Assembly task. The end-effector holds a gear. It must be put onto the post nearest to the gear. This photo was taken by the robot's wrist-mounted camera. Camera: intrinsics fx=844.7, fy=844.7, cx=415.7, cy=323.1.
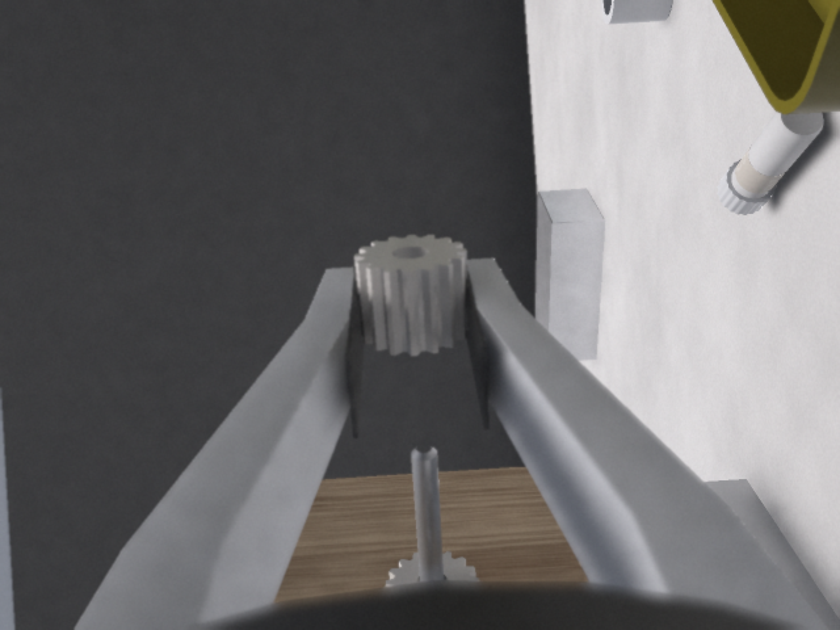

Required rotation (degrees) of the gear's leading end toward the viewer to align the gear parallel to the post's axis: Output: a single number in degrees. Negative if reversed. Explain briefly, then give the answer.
Leading end at (415, 331)
10 mm back along its center line: (412, 282)
If it were straight, that would be at (412, 282)
The difference has a component of 0.1 px away from the viewer
At about 2.04 px/mm, that's 0.1 / 2.04 = 0.0 mm
Its tail end leans asin(0.0 / 10) = 0° that way
Answer: 0
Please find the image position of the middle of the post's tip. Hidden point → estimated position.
(423, 448)
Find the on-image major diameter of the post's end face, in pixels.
15
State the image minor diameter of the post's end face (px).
8
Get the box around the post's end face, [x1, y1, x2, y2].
[416, 444, 431, 453]
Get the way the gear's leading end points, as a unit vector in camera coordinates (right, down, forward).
[0.06, 0.91, 0.41]
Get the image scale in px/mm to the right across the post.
5.0
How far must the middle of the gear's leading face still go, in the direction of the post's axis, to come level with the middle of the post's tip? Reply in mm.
25.5 mm
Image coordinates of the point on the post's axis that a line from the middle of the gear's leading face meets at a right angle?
(416, 332)
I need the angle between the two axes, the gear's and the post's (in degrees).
0
